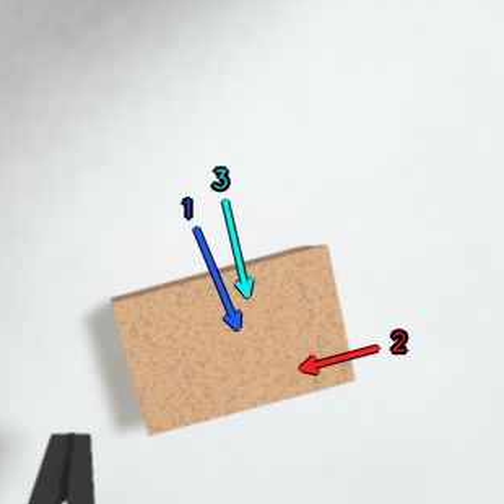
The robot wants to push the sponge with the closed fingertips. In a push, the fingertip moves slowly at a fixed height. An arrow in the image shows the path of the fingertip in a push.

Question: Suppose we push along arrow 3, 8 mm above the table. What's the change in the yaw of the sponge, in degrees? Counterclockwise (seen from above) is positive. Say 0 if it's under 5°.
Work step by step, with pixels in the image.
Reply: The push goes from (225, 201) to (246, 294).
In the image, it goes mostly down.
The center of mass is at (227, 337).
The push's line passes right of the center of mass.
Pushing down, right of the center of mass, turns it clockwise.
Answer: -19
